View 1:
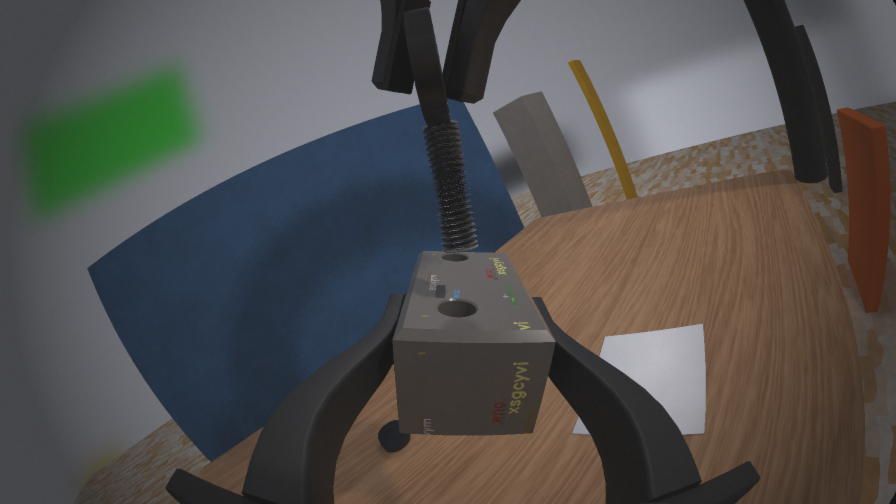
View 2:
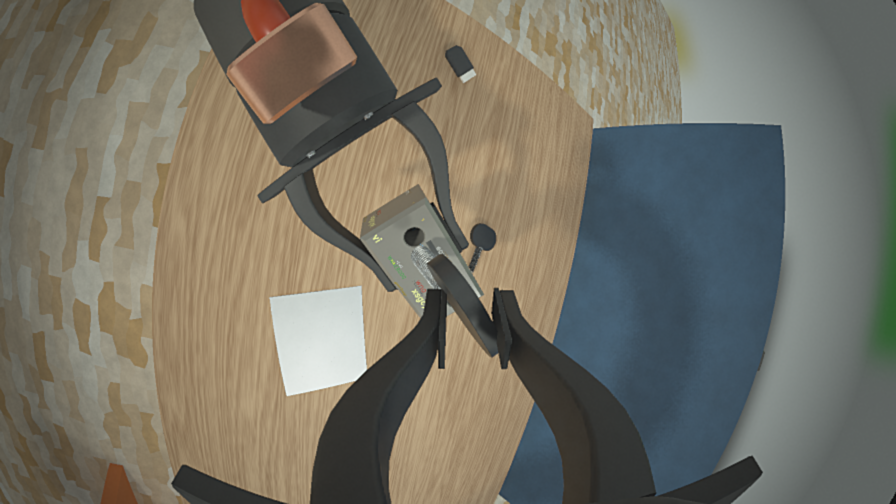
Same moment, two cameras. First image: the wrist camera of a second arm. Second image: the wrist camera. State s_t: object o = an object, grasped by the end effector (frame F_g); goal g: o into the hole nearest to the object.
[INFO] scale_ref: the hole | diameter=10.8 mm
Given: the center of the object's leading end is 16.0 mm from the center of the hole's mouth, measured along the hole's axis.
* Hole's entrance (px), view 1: (457, 307)
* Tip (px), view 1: (460, 248)
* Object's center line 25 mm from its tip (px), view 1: (445, 156)
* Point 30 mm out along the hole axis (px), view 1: (461, 198)
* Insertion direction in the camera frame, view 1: [-0.02, 0.96, 0.28]
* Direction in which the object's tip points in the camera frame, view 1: [0.16, 0.97, 0.16]
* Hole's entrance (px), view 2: (414, 237)
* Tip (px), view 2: (420, 254)
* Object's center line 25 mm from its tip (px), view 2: (440, 278)
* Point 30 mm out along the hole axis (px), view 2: (421, 262)
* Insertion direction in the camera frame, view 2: [-0.19, -0.39, 0.90]
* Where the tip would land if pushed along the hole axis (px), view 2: (416, 242)
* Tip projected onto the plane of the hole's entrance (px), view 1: (458, 302)
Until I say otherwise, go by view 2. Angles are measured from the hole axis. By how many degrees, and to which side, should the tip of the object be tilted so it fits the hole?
12° to the right
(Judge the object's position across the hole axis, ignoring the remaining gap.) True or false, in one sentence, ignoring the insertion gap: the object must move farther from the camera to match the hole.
False, it must not move farther from the camera.
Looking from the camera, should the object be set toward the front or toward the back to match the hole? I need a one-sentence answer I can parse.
It should be set toward the front.
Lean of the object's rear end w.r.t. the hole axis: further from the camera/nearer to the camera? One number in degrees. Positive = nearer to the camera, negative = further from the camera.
-3
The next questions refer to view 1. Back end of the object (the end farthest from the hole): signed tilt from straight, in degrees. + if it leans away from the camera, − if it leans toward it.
6°
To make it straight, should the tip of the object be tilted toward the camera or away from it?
The tip should be tilted 6° away from the camera.
